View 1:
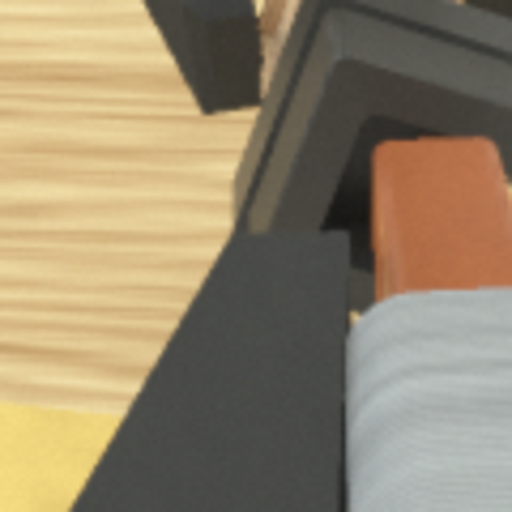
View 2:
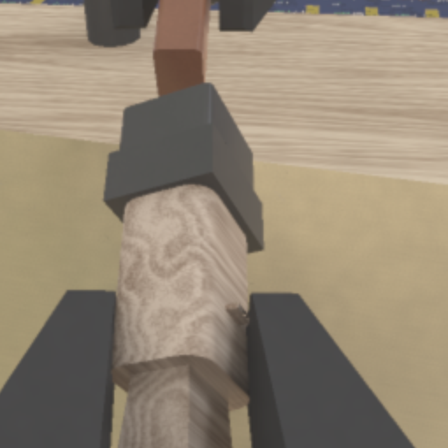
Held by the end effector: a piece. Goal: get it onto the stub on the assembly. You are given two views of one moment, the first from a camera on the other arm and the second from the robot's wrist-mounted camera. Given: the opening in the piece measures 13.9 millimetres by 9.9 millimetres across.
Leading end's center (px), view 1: (393, 200)

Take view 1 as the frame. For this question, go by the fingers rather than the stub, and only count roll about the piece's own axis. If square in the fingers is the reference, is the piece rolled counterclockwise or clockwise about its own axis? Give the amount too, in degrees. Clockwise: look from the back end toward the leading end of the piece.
Counterclockwise, 27.6°

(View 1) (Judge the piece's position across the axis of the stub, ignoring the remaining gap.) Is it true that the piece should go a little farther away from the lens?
No

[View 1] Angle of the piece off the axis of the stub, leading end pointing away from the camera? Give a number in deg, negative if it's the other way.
2.1

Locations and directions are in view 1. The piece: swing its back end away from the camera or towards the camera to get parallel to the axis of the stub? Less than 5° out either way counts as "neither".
neither
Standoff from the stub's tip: 12.1 mm
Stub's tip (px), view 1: (436, 221)
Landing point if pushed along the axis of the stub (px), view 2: (193, 86)
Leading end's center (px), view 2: (190, 132)
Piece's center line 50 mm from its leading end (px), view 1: (354, 9)
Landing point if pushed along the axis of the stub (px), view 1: (400, 261)

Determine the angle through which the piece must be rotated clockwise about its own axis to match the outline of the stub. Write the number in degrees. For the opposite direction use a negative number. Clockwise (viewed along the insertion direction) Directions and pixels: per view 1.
21.4
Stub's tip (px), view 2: (179, 75)

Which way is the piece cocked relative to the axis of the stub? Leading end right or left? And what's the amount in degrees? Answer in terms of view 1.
Right, 1.8°

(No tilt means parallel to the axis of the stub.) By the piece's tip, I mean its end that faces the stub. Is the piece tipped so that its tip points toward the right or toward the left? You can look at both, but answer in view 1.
Its tip points toward the right.
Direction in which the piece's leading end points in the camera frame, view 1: [0.15, 0.35, -0.93]
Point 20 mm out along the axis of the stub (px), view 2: (171, 153)
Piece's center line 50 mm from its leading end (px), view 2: (181, 373)
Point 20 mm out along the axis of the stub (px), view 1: (419, 130)
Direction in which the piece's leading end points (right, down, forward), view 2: [0.02, -0.81, 0.59]
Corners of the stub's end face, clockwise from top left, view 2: (151, 49), (201, 49), (204, 99), (158, 99)

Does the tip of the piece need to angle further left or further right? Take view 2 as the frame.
Further right

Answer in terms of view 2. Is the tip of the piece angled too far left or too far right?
Too far left

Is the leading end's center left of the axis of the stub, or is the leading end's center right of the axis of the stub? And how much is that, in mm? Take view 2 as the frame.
Right, 3.1 mm
